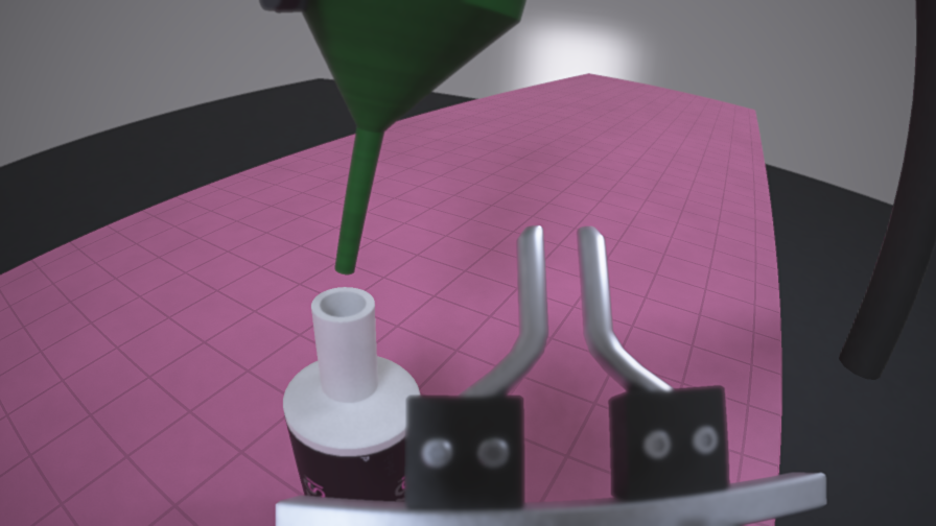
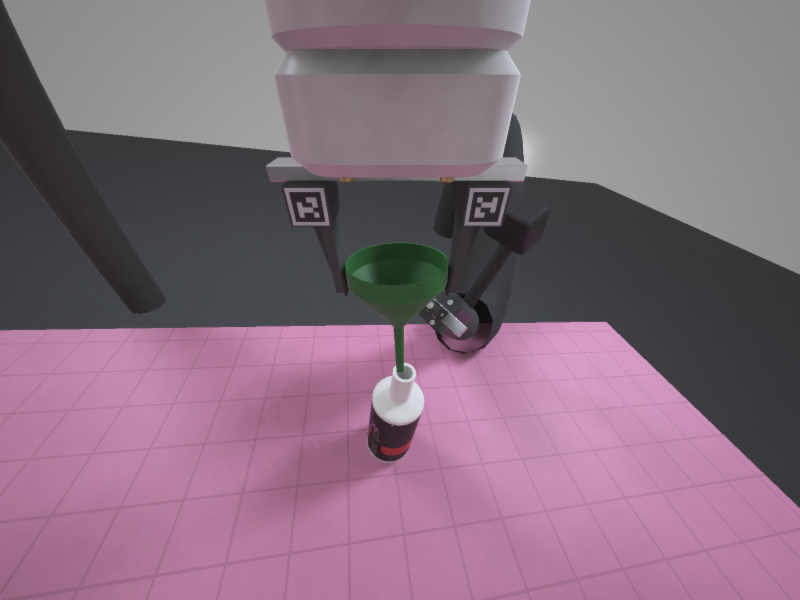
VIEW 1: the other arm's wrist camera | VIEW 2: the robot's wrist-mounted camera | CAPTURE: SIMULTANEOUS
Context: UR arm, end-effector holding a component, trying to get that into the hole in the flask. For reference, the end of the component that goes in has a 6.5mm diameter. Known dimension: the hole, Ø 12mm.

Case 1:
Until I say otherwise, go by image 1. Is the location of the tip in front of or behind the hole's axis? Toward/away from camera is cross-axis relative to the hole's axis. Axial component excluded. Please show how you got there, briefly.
Image 1: tip at (344, 269), hole at (342, 303)
Image 2: tip at (400, 369), hole at (404, 372)
Let g be the gap along the axis, d the offset away from image 1's camera, and s the offset to the right in image 1
s ≈ 1.0 mm
In image 1 it looks 8.7 mm out along the axis: 0.84 g + 0.54 d = 8.7
In image 2 it looks 0.9 mm out along the axis: 0.6 g - 0.72 d + 0.35 s = 0.9
Solving: g = 7.1 mm, d = 5.1 mm
So: behind
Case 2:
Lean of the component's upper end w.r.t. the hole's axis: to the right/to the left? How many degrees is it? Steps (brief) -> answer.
Tip at (344, 269)
50 mm back along its center line: (382, 75)
If it were straight, that would be at (339, 72)
The difference has a component of 43.6 px to the right
At about 4.48 px/mm, that's 43.6 / 4.48 = 9.7 mm
Its upper end leans asin(9.7 / 50) = 11° that way, so its tip points to the left
So: right, 11°
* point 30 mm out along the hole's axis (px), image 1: (336, 193)
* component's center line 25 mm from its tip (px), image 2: (399, 341)
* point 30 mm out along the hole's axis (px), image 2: (411, 343)
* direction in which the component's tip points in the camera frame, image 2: [0.03, 0.84, 0.54]
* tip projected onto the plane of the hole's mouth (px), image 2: (398, 375)
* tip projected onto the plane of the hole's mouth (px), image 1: (346, 292)
